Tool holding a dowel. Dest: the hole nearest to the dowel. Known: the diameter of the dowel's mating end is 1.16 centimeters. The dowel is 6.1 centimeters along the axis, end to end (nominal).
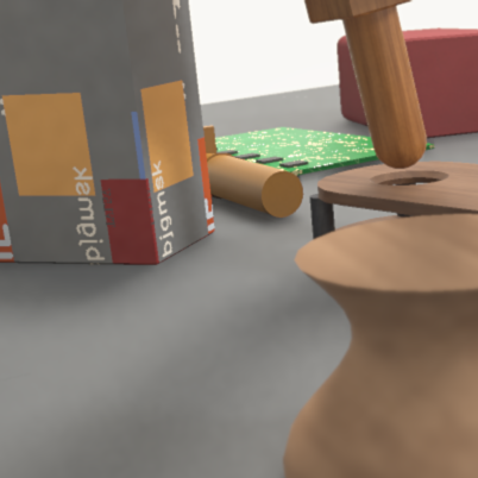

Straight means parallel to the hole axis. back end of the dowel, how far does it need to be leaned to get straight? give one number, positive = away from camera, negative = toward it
+4.8°
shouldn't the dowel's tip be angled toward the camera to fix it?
yes
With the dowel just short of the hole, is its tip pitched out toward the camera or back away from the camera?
Back away from the camera
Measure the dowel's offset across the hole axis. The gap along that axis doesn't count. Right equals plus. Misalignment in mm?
-1 mm
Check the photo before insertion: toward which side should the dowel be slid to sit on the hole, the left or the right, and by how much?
The right, 1 mm
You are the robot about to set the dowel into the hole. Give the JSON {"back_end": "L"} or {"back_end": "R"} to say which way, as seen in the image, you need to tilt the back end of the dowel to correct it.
{"back_end": "R"}
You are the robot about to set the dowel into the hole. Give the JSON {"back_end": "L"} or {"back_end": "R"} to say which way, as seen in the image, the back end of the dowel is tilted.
{"back_end": "L"}
